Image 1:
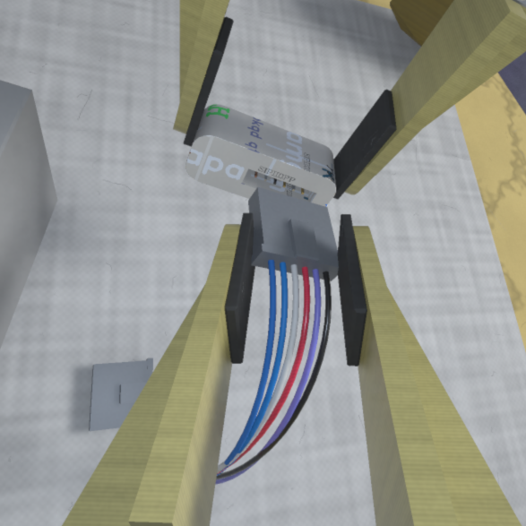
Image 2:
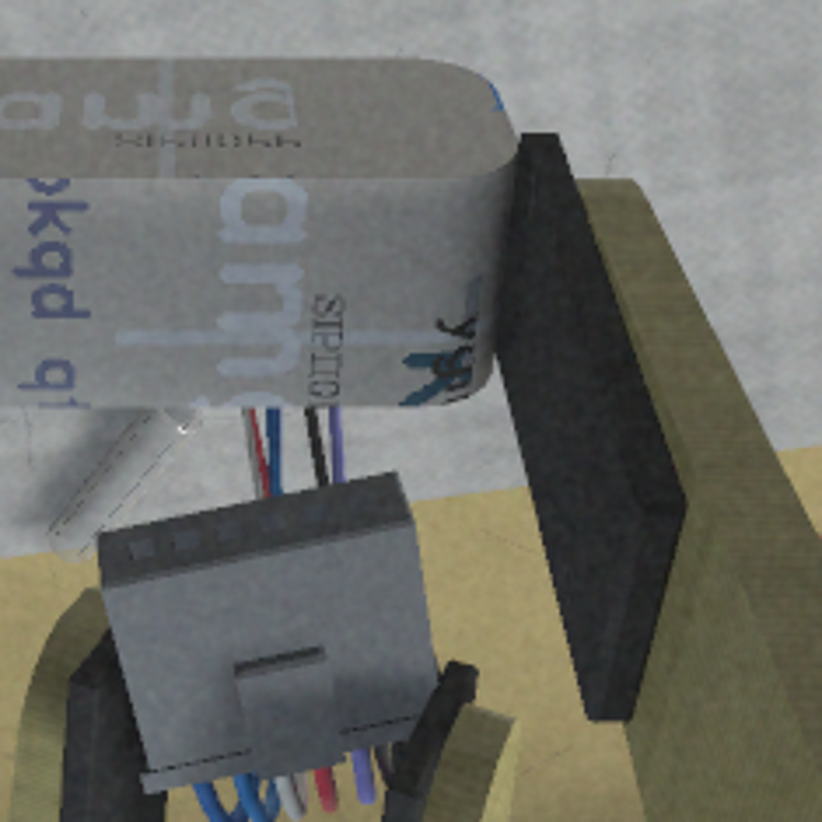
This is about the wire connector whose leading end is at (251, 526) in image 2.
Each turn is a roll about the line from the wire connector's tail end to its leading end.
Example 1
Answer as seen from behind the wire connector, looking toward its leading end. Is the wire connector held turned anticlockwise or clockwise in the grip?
Clockwise
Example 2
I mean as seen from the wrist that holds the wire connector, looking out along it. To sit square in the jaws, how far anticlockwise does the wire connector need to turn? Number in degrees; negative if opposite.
30
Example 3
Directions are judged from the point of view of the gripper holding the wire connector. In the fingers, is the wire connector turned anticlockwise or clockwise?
Clockwise
